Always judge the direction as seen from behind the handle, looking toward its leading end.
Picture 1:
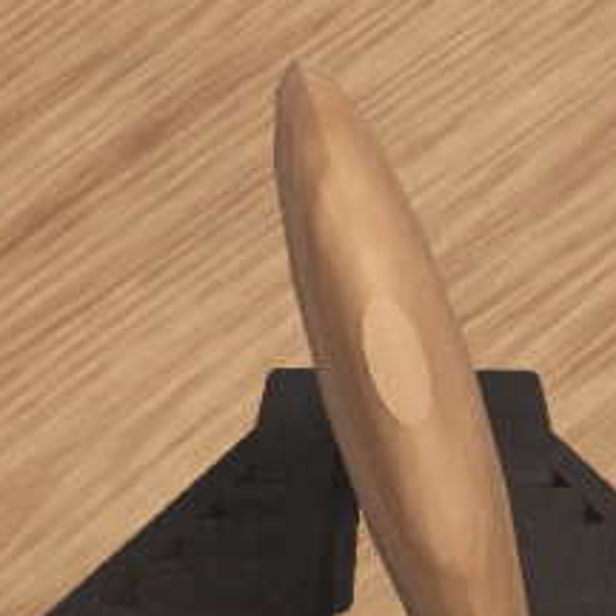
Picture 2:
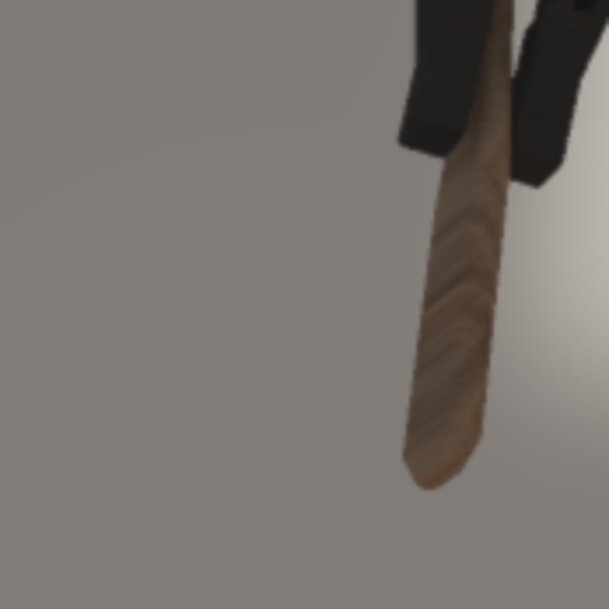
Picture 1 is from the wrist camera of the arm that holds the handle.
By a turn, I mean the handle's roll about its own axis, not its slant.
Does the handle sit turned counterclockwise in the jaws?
Yes

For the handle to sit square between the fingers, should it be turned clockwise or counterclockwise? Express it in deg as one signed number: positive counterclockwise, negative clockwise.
-18
